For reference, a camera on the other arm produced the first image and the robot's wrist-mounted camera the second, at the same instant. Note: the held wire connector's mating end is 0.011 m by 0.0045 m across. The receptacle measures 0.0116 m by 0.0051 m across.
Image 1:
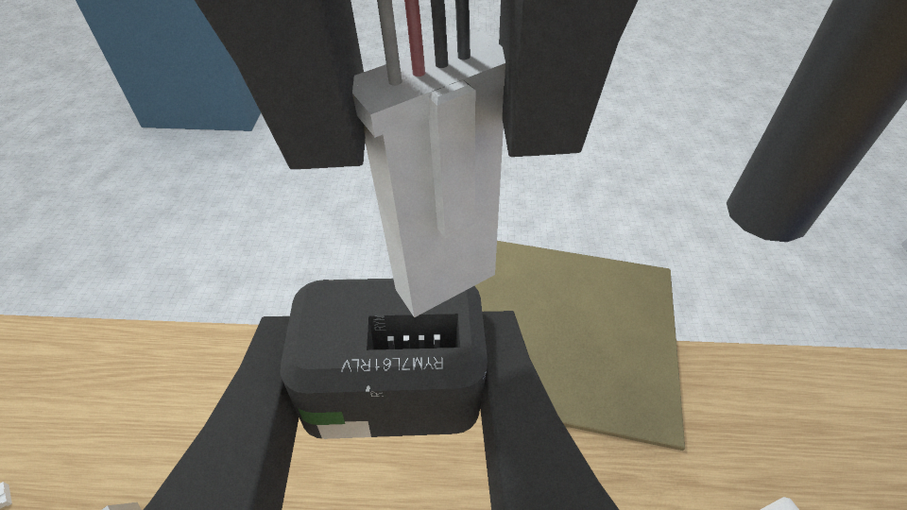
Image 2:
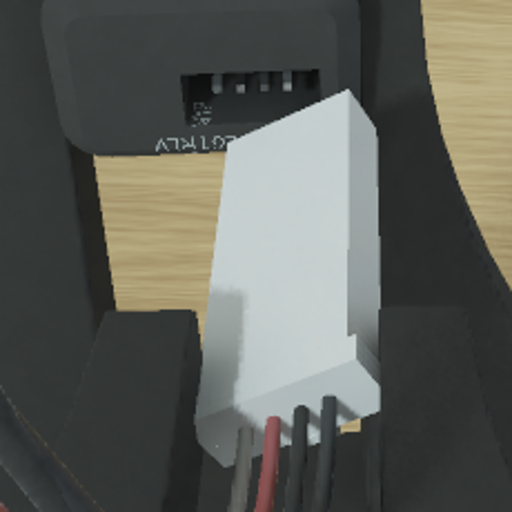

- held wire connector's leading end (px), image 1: (445, 283)
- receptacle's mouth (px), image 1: (413, 331)
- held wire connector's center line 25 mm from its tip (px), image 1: (433, 106)
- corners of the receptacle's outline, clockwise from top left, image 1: (368, 315), (457, 313), (460, 347), (366, 350)
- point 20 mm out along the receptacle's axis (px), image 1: (409, 219)
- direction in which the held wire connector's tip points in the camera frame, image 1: [0.03, 0.62, 0.79]
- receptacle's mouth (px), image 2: (252, 97)
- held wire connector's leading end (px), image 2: (302, 133)
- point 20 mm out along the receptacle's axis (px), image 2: (253, 249)
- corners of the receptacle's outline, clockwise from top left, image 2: (179, 74), (320, 69), (322, 119), (185, 125)
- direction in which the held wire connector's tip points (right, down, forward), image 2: [-0.06, -0.66, 0.75]
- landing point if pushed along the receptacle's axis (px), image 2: (299, 81)
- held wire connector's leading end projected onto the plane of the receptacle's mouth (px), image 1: (444, 320)
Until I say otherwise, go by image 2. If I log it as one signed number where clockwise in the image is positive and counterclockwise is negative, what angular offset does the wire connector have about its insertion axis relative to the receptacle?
-29°
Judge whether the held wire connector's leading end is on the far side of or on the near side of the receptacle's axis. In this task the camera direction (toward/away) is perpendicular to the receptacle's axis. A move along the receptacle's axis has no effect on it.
near side
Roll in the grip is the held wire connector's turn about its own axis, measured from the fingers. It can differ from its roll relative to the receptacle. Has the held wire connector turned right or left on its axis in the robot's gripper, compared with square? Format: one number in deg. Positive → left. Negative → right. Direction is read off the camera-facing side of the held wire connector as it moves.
29
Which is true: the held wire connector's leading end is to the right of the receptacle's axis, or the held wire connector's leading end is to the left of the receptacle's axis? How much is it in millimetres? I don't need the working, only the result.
right, 3.9 mm
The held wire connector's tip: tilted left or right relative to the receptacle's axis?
right
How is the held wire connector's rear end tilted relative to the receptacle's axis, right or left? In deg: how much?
left, 4°
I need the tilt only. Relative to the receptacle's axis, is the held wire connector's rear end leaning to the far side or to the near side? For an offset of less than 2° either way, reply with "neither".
far side
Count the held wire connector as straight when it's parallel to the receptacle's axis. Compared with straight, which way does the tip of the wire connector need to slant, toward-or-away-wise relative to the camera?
Away from the camera
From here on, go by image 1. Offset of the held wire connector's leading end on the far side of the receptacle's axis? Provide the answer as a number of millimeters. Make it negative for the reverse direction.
1.6
